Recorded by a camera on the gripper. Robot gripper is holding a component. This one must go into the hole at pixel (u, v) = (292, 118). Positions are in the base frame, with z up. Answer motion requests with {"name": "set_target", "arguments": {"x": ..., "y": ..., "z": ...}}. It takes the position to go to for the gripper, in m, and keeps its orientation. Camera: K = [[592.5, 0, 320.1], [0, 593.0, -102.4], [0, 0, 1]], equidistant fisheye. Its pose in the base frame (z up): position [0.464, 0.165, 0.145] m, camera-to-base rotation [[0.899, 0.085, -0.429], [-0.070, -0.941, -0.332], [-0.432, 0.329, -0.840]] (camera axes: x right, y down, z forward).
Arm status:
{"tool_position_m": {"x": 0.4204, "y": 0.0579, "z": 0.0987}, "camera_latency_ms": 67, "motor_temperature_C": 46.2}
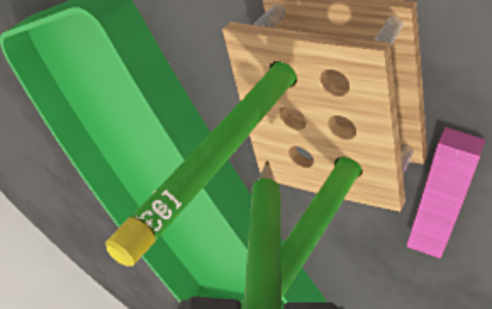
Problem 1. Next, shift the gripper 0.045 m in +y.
{"name": "set_target", "arguments": {"x": 0.4204, "y": 0.1029, "z": 0.0987}}
